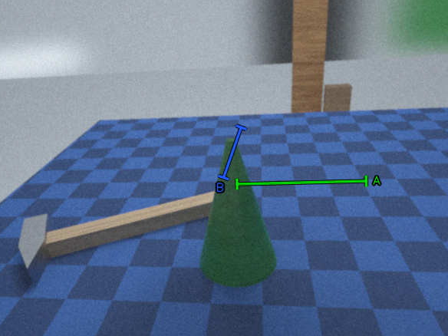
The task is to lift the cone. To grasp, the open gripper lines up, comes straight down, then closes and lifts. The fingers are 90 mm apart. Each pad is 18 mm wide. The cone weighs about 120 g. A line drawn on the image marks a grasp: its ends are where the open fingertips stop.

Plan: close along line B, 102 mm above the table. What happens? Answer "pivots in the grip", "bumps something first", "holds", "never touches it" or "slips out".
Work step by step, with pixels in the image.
Open fingertips: (223, 177) and (241, 127)
Way in: clear.
The fingers overlap it by 7 mm from their tips.
Width at the pads: 10 mm
Once gripped, the pads press on it about 15° from head-on.
Weight: about 120 g
Center of mass: (236, 229), 0 mm horizontally from the middle of where it's gripped
The pads can hold that.
Answer: holds
